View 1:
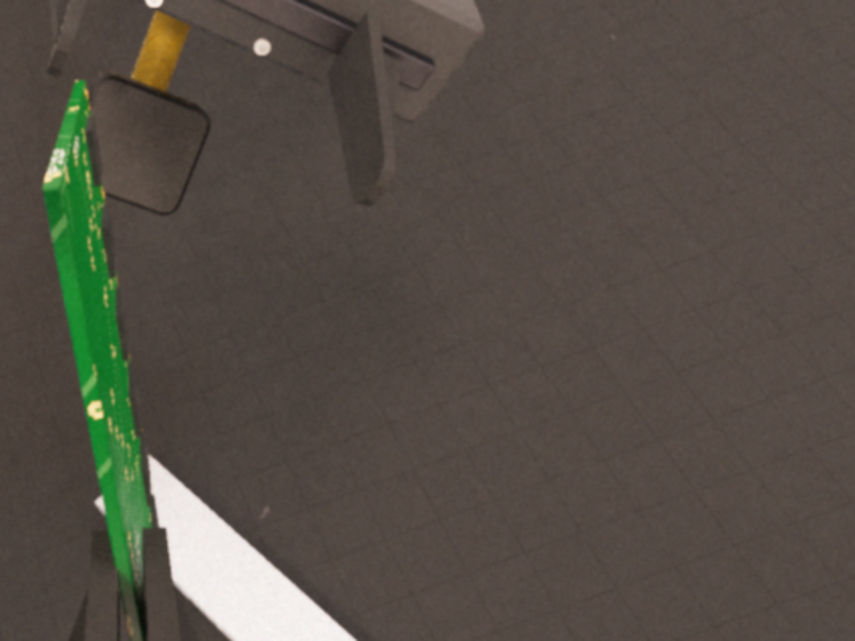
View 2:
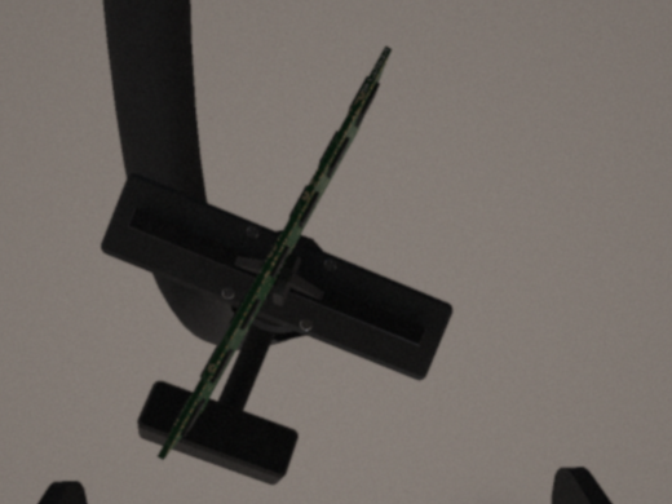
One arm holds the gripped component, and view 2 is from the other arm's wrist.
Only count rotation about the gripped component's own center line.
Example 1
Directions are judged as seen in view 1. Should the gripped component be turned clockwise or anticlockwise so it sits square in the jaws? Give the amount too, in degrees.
clockwise, 7 degrees
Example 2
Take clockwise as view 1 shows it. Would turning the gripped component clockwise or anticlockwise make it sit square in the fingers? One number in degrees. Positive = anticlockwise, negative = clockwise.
-7
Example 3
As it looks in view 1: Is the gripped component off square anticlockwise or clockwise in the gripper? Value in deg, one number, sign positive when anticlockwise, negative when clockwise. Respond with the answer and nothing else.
7
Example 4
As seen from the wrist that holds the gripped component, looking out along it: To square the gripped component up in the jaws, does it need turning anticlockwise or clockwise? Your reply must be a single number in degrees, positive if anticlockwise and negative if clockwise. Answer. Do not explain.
-7
